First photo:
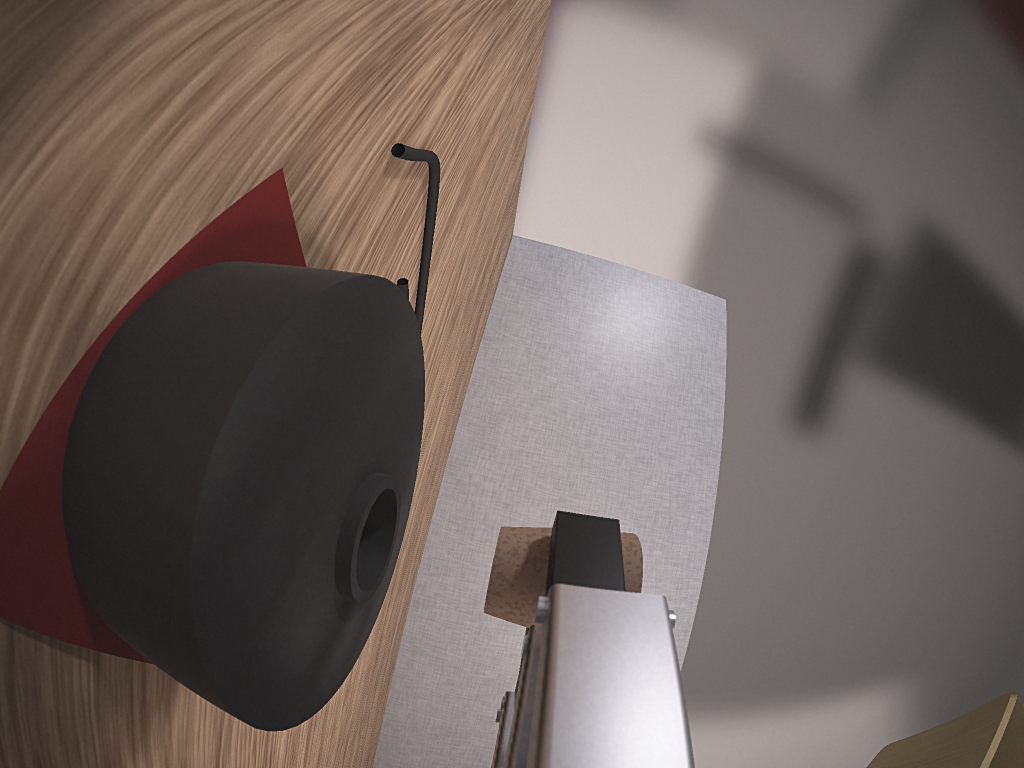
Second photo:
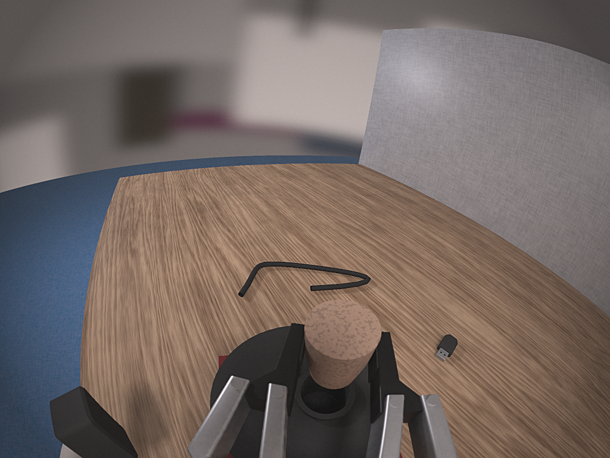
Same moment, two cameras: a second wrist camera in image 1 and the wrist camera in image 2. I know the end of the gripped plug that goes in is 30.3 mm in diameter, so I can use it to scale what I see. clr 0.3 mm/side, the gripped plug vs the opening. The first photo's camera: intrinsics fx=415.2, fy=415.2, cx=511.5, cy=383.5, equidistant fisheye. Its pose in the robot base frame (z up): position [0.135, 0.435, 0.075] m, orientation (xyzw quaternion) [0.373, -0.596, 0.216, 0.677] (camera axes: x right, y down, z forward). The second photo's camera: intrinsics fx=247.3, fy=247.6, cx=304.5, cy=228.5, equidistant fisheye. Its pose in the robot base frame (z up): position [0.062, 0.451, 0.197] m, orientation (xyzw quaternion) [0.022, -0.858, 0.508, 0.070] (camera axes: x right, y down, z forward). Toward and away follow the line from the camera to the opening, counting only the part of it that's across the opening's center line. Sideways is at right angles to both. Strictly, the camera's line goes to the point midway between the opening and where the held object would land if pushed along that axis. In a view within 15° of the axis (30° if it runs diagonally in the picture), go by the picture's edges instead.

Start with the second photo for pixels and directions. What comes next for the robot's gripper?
It's lined up and straight, so push it straight in.
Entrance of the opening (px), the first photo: (378, 540)
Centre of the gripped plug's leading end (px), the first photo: (492, 569)
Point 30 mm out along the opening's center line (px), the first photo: (482, 567)
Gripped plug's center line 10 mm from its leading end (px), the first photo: (529, 576)
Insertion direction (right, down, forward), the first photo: [-0.98, -0.19, 0.06]
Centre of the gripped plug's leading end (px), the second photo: (333, 368)
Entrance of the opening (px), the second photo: (325, 391)
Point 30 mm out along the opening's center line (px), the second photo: (332, 370)
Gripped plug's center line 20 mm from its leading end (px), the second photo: (338, 348)
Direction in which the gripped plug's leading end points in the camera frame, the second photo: [-0.03, 0.87, 0.49]
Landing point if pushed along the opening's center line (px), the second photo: (325, 391)
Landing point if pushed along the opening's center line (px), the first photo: (378, 541)
